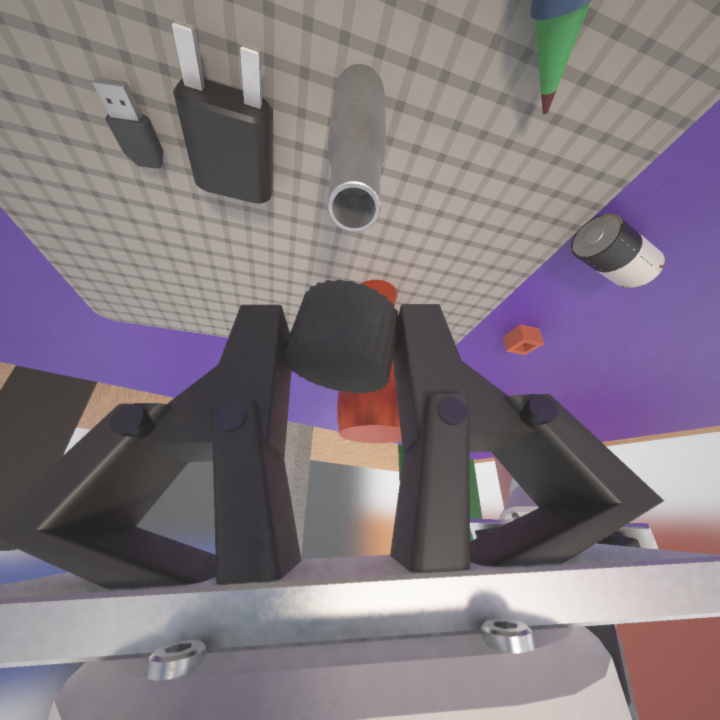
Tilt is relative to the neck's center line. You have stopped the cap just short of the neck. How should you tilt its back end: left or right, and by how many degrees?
Right, 10°

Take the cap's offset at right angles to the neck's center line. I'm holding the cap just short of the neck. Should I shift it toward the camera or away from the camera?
I should shift it away from the camera.

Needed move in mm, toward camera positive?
-2.6 mm

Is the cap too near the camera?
Yes
